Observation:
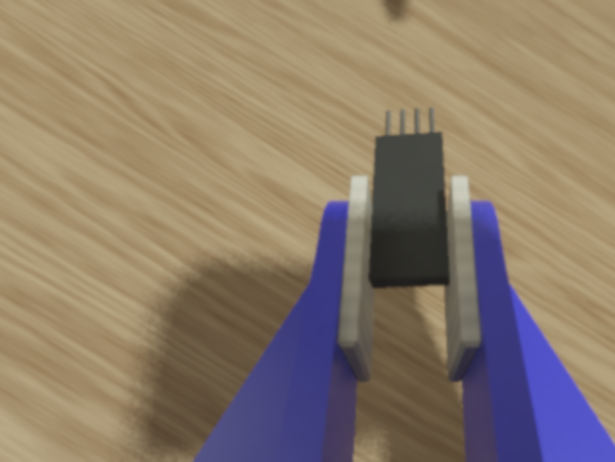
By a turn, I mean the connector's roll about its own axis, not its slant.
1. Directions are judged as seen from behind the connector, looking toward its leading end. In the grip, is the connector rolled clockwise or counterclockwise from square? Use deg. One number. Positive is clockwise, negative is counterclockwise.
-6
